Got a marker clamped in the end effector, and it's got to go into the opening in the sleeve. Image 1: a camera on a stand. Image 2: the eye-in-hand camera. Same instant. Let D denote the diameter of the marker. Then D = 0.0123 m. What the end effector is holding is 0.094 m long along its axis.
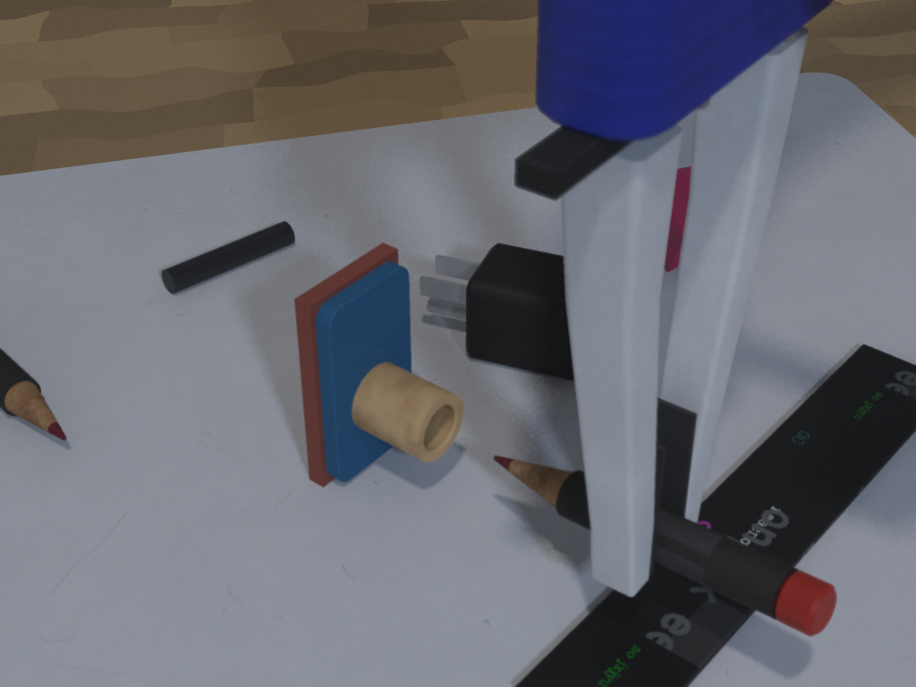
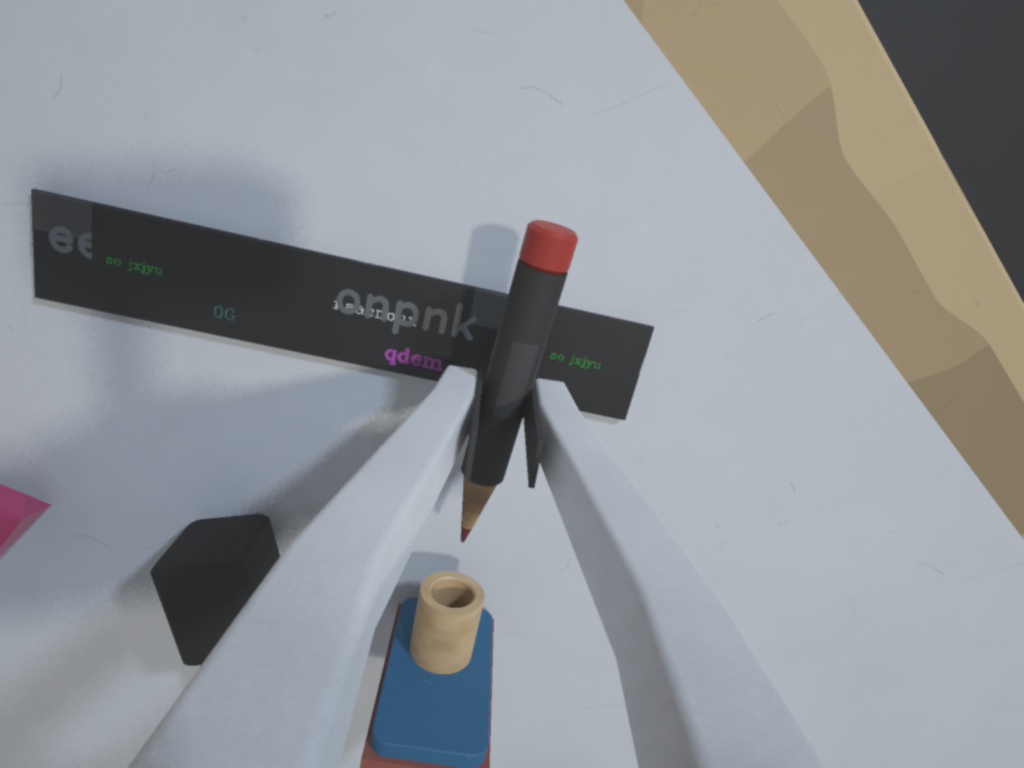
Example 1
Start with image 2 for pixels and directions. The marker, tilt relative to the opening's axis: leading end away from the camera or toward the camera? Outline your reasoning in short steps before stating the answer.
Leading end at (462,541)
50 mm back along its center line: (505,394)
If it were straight, that would be at (494,384)
The difference has a component of 6.5 px toward the camera
At about 1.33 px/mm, that's 6.5 / 1.33 = 4.9 mm
Its rear end leans asin(4.9 / 50) = 6° that way, so its leading end points away from the camera
So: away
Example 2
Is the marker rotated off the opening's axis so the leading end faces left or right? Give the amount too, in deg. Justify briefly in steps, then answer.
Leading end at (462,541)
50 mm back along its center line: (505,394)
If it were straight, that would be at (494,384)
The difference has a component of 12.6 px right
At about 3.81 px/mm, that's 12.6 / 3.81 = 3.3 mm
Its rear end leans asin(3.3 / 50) = 4° that way, so its leading end points left
So: left, 4°
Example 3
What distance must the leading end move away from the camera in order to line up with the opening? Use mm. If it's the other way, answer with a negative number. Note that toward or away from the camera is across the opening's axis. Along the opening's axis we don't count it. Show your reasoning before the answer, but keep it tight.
Image 2: leading end at (462,541), opening at (452,591)
Image 1: leading end at (494,457), opening at (440,428)
Let g be the gap along the axis, d the offset away from image 2's camera, and s the offset to the right in image 2
s ≈ -0.1 mm
In image 2 it looks 14.3 mm out along the axis: 0.78 g + 0.62 d = 14.3
In image 1 it looks 0.4 mm across the axis (down is positive): 0.72 d + 0.69 s = 0.4
Solving: g = 17.8 mm, d = 0.7 mm
So: -0.7
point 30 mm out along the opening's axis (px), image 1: (533,475)
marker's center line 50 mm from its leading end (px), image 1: (655,533)
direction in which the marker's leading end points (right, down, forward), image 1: [-0.75, -0.31, 0.59]
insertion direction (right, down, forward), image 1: [-0.79, -0.37, 0.50]
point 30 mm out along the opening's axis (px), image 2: (470,506)
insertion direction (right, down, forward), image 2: [-0.20, 0.92, 0.34]
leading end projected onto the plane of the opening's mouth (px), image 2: (452,590)
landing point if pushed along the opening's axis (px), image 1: (441,430)
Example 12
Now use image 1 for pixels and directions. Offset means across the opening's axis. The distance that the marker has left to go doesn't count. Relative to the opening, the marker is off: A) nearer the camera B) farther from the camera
B
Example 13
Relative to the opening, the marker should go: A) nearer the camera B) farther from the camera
A
